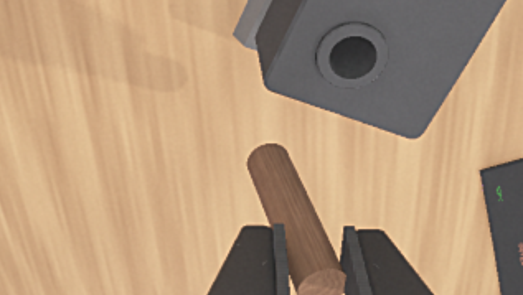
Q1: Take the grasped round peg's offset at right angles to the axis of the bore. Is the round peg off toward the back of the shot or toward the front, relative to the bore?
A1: Toward the back
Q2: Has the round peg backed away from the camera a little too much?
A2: Yes
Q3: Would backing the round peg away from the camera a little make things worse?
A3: Yes
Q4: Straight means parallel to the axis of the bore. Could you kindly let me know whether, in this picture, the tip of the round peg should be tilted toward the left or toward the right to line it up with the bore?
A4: The tip should be tilted toward the right.
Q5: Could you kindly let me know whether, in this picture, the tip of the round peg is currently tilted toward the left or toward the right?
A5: The tip is tilted toward the left.
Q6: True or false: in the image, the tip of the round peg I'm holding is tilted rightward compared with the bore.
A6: False
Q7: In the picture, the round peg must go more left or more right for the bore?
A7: More right
